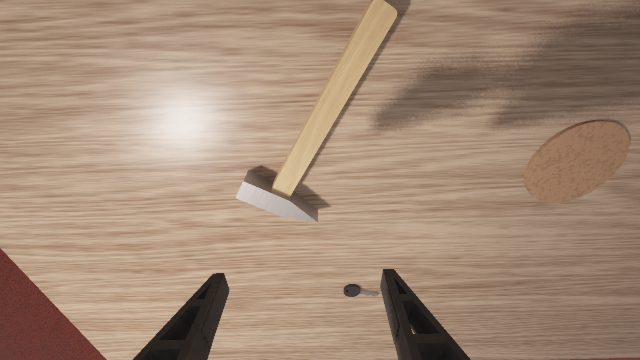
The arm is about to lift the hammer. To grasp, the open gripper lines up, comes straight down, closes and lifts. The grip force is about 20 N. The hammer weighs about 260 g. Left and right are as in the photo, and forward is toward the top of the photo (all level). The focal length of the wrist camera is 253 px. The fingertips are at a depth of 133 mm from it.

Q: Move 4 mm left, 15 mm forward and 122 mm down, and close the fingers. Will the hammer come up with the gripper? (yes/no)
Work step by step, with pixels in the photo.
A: Open fingertips: (259, 155) and (349, 152)
Their height above the table: 10 mm
Way in: clear.
The fingers overlap it by 6 mm from their tips.
Width at the pads: 30 mm
Once gripped, the pads press on it head-on.
Weight: about 260 g
Center of mass: (279, 188), 44 mm horizontally from the middle of where it's gripped
The pads can hold that.
Answer: yes

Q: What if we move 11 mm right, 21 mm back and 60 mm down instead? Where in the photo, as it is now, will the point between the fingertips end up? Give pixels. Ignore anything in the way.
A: (323, 230)

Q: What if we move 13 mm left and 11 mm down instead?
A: (281, 262)
